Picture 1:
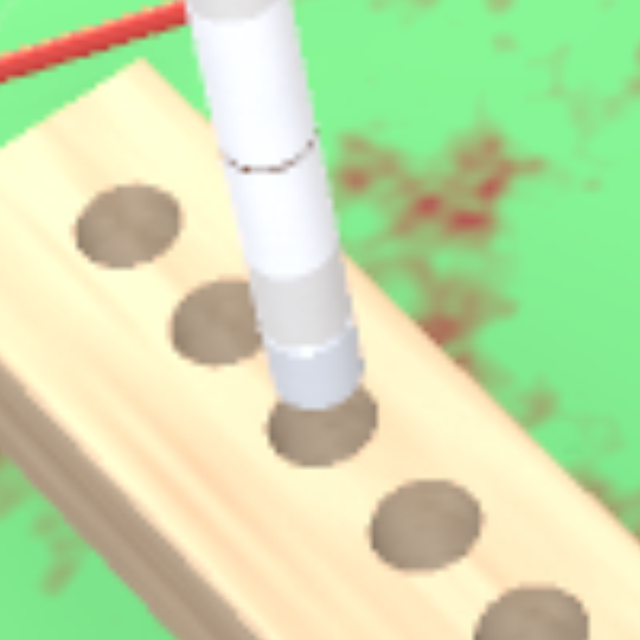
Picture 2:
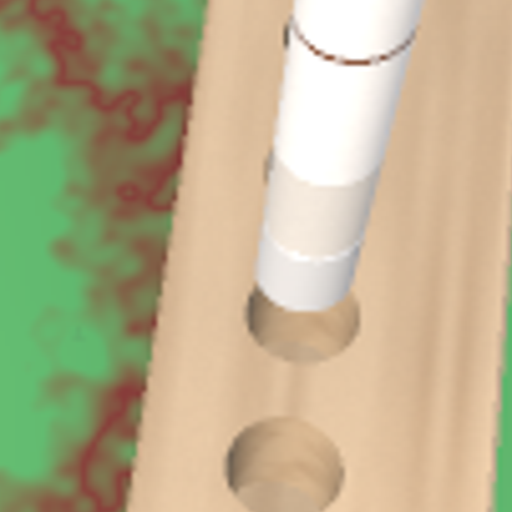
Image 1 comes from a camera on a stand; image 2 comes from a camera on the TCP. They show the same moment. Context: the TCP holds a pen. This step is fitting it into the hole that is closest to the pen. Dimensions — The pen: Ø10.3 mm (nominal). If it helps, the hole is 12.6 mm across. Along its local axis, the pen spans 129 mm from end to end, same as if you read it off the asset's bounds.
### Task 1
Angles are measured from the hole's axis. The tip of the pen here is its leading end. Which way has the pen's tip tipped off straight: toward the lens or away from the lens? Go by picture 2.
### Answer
Toward the lens, by 3°.
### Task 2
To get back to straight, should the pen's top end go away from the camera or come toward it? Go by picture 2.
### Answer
Toward
